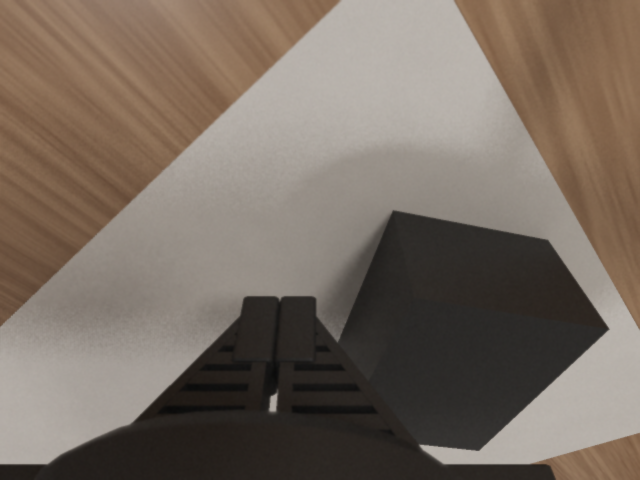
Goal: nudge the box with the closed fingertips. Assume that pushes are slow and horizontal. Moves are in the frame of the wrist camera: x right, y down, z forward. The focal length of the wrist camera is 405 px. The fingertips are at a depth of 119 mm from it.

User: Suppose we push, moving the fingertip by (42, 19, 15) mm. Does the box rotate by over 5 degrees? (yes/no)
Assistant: no
